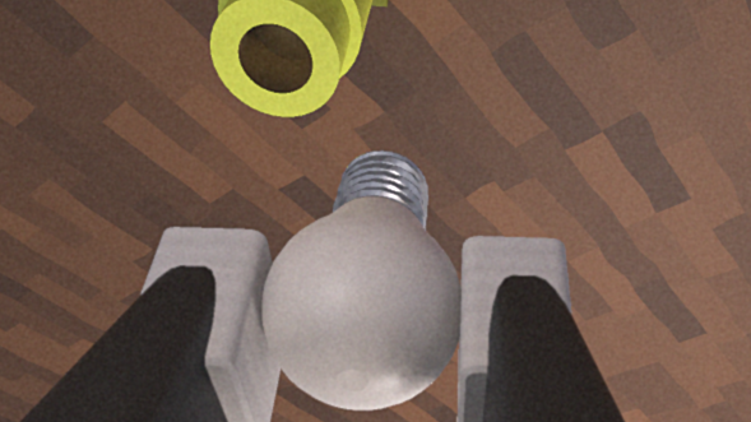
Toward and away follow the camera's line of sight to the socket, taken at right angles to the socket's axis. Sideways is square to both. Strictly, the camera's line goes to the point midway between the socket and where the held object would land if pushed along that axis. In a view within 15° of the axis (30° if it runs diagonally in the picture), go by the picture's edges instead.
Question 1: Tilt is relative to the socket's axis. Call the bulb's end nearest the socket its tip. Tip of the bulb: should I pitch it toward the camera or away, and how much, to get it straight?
Toward, 5°
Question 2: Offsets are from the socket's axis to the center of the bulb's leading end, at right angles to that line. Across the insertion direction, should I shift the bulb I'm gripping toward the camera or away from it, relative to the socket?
I should shift it away from the camera.
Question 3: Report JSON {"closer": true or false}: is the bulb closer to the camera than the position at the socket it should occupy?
{"closer": true}
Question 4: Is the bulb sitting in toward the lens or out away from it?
in
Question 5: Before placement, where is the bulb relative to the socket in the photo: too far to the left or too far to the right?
It's too far to the right.
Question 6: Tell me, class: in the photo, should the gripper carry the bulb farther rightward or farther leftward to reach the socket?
It should carry it farther leftward.
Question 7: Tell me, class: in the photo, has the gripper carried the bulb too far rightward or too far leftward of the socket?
It has carried it too far rightward.
